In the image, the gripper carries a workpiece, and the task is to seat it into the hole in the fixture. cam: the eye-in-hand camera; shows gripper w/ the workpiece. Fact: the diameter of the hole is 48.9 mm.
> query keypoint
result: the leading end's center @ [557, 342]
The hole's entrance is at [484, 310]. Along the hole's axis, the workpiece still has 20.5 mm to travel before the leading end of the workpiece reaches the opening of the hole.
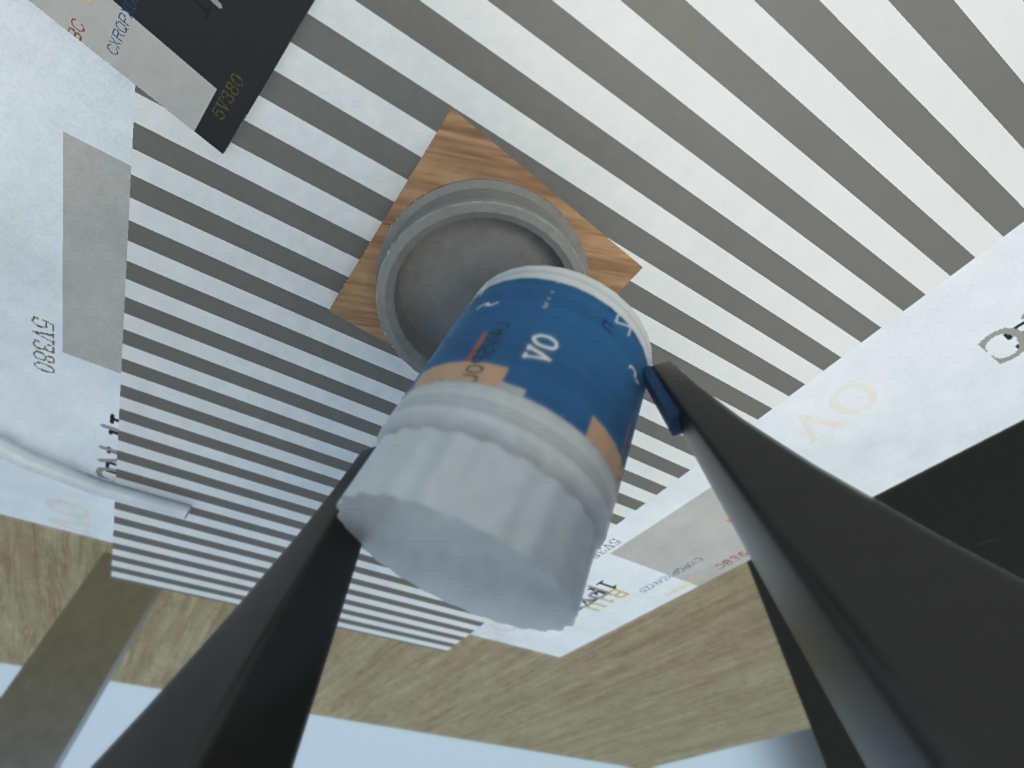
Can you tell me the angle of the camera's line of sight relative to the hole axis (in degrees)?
28
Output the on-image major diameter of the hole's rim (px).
180
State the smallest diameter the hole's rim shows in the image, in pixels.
161
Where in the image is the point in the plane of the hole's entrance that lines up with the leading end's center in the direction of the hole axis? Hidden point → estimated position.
[548, 302]
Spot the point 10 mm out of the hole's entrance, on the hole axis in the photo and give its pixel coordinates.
[484, 329]
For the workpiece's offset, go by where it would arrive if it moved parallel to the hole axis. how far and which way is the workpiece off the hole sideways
17.6 mm right
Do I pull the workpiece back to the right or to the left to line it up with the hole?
left
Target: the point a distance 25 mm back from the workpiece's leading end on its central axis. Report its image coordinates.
[520, 421]
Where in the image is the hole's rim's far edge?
[495, 381]
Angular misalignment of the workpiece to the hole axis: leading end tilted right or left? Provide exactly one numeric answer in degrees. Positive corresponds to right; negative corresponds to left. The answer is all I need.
25
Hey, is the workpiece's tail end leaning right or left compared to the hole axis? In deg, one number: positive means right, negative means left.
-25
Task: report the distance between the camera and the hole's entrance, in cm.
13.0 cm
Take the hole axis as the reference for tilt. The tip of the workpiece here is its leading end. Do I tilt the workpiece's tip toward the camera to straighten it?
No.
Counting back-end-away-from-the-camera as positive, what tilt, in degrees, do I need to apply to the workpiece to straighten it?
-9 degrees
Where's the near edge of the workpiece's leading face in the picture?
[548, 268]
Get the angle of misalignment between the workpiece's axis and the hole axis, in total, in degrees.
26
